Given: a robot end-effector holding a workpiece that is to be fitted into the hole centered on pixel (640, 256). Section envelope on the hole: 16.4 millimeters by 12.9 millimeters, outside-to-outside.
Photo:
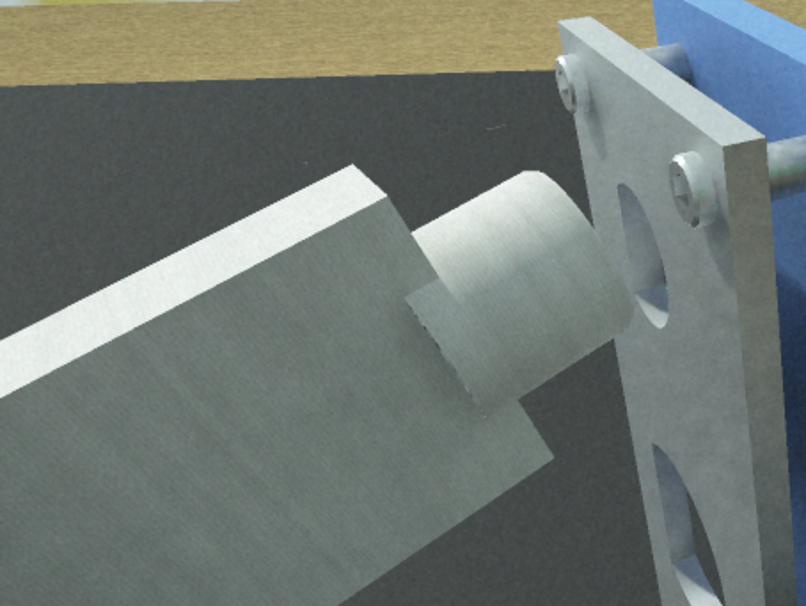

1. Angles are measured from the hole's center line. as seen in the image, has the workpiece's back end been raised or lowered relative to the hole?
it's been lowered.

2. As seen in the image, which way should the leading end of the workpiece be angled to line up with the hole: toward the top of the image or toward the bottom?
bottom

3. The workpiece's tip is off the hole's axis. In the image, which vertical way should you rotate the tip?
Down

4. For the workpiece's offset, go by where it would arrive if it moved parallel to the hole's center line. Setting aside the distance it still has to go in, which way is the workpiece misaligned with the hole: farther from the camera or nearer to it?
Nearer

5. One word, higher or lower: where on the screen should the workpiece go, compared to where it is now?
lower

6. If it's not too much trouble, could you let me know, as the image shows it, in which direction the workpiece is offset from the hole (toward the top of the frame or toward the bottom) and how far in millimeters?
Toward the top of the frame, 2.1 mm
